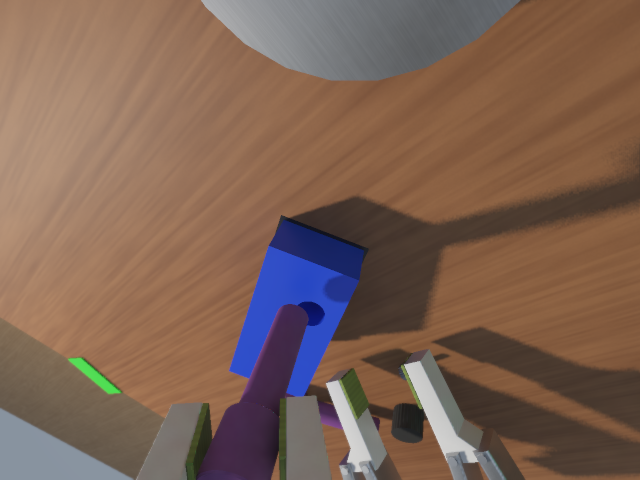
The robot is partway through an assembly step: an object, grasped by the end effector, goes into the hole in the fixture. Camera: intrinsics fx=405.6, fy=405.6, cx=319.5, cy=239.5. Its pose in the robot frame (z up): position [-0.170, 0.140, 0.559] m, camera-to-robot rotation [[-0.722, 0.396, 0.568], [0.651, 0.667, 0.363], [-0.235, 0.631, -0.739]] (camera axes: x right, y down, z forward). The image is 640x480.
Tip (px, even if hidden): (293, 315)
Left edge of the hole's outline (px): (295, 308)
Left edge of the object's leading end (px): (279, 311)
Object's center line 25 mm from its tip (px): (278, 357)
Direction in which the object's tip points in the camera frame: [0.17, -0.47, 0.87]
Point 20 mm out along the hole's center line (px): (300, 343)
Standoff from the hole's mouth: 10.0 mm
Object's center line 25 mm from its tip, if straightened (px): (278, 357)
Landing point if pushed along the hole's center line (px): (298, 301)
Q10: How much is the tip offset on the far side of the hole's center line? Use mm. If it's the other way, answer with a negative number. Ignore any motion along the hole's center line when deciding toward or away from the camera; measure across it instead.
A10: -4.4
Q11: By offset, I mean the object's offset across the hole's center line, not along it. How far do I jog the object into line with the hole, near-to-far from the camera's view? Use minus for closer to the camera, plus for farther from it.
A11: +4.4 mm
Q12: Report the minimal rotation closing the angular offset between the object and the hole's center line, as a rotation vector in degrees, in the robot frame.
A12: [0, 0, 0]
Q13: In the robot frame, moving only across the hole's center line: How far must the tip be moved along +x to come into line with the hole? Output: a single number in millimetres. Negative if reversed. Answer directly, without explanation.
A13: -0.3
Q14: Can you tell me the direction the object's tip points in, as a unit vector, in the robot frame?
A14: [0.18, 0.11, -0.98]
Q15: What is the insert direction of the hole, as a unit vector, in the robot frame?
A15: [0.18, 0.11, -0.98]
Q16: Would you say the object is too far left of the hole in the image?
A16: Yes
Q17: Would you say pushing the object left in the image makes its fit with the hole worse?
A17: Yes
